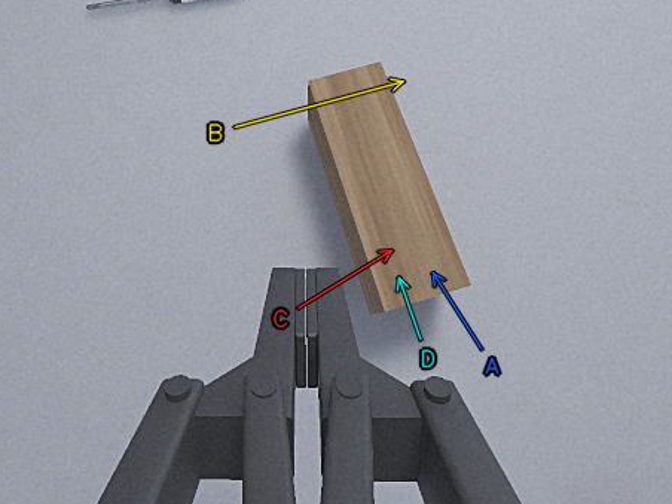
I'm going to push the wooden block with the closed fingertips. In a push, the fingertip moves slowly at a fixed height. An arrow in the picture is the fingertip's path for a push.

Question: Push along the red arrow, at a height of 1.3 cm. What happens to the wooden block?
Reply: It slides, and turns counterclockwise by about 25° (seen from above).
